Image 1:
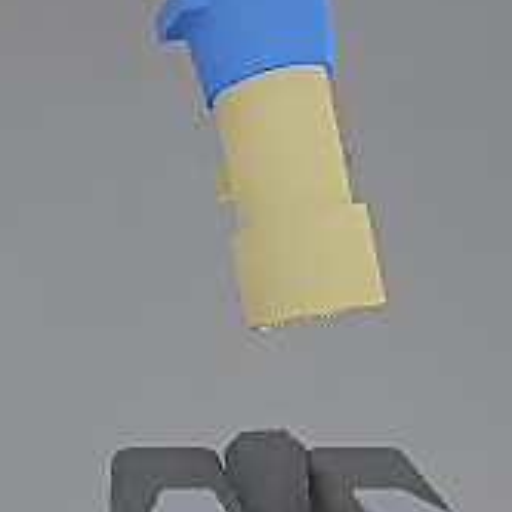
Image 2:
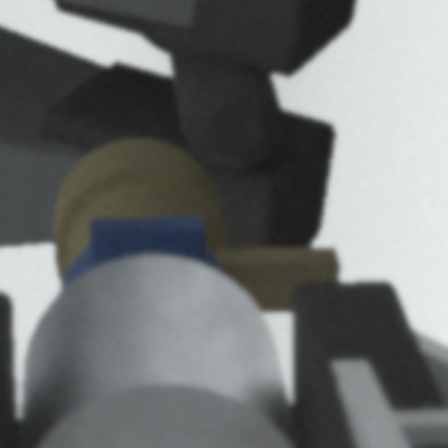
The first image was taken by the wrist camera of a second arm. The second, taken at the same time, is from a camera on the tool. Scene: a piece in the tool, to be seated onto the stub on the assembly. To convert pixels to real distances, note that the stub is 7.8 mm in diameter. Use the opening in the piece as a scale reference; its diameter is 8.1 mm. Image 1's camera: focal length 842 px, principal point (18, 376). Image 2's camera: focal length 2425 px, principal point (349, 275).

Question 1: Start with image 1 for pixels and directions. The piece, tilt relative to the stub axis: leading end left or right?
Right
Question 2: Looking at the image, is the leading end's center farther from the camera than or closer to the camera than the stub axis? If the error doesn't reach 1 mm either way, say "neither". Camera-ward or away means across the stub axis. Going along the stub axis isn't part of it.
Closer
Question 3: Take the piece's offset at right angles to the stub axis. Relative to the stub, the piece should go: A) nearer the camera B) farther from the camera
B
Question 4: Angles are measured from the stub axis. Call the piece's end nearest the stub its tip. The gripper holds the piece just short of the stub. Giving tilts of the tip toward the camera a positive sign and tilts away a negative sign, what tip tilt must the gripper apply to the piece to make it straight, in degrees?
+5°
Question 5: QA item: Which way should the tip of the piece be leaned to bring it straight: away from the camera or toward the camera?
The tip should be leaned 5° toward the camera.
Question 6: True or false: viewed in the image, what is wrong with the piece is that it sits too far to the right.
True
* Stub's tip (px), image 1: (262, 430)
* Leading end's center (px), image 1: (315, 317)
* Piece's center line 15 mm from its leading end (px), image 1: (282, 156)
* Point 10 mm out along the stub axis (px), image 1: (254, 330)
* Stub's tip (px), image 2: (235, 130)
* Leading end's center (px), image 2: (138, 217)
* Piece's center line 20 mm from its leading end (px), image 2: (145, 303)
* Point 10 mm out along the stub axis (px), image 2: (248, 181)
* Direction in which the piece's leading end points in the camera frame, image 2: [-0.11, -0.30, 0.95]
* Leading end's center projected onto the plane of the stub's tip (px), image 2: (130, 164)
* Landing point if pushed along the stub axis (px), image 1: (324, 428)
